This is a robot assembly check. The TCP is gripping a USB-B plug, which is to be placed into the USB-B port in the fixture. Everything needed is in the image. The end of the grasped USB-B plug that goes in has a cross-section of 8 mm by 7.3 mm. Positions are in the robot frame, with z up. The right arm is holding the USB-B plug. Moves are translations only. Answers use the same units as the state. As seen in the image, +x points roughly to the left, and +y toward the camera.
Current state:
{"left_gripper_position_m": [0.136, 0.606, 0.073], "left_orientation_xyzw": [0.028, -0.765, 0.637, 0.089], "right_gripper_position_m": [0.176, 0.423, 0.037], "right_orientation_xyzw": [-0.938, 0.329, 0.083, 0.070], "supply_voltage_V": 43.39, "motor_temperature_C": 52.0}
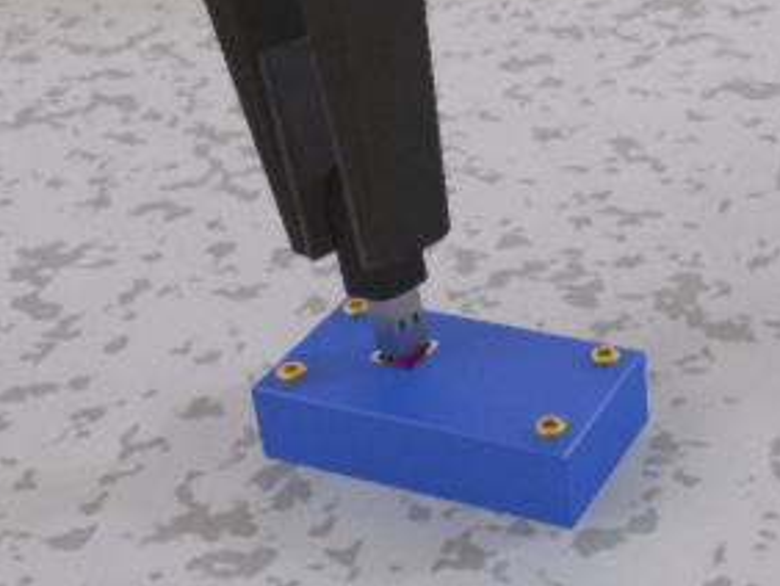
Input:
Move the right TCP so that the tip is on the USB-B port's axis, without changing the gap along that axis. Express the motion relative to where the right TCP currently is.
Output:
[0.000, 0.000, 0.000]
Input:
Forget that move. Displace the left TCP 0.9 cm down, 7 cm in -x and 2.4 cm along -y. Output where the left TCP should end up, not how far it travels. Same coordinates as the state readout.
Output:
[0.066, 0.582, 0.064]
